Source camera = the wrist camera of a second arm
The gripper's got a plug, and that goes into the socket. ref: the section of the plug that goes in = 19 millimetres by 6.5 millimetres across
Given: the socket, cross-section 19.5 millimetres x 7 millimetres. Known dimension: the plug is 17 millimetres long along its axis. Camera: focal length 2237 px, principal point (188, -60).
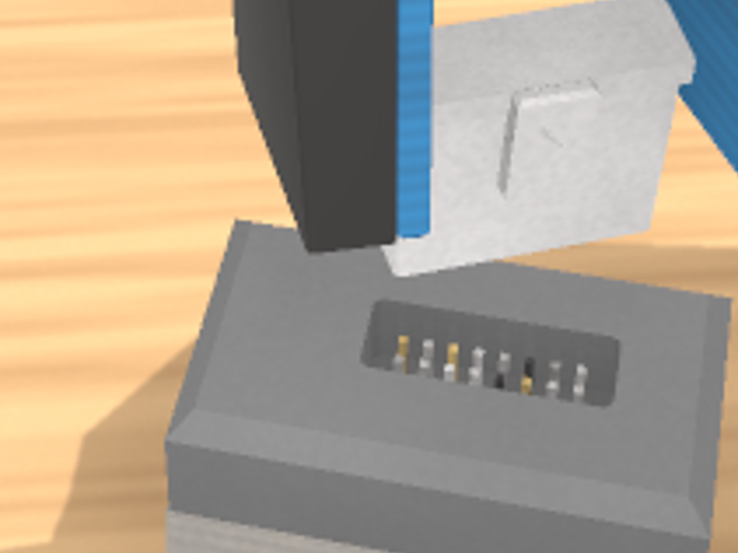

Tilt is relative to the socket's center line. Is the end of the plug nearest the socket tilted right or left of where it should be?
left
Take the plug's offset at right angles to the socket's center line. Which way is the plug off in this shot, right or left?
It's off to the right.
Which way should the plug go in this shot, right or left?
It should go left.
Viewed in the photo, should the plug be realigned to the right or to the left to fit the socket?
Left
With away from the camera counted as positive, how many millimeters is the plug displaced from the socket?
-4 mm
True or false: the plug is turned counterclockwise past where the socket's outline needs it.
True
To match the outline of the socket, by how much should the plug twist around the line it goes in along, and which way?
Clockwise, 28°.
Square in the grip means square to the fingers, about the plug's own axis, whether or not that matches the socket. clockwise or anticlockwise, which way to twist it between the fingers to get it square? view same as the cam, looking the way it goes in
clockwise
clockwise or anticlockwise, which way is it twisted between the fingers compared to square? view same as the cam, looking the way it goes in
anticlockwise
